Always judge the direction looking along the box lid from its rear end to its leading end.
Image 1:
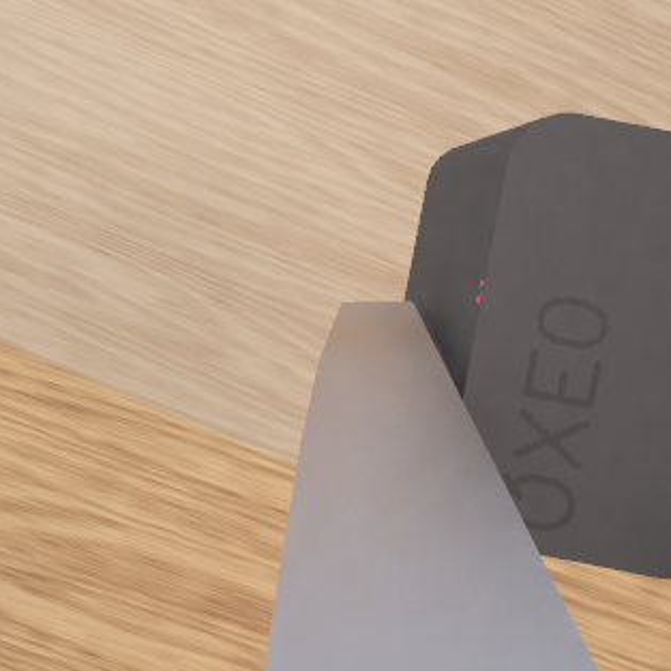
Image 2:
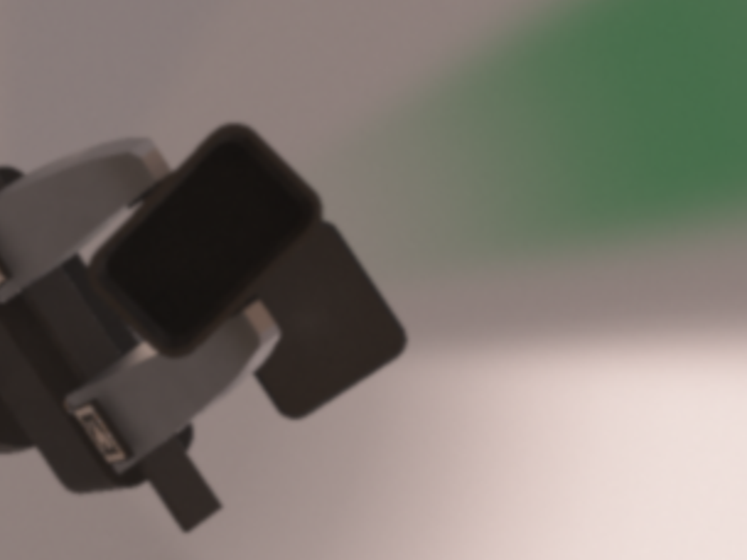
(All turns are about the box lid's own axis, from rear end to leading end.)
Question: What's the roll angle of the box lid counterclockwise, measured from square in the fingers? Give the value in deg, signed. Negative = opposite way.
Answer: -11
